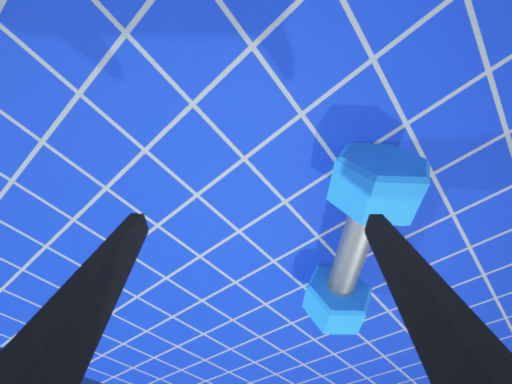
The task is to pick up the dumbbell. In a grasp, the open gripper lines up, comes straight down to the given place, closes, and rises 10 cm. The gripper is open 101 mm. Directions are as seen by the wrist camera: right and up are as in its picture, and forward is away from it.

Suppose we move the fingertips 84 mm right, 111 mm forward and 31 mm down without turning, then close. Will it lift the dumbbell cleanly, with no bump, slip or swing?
Yes.

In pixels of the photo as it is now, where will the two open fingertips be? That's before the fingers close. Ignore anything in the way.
[293, 241] and [405, 242]
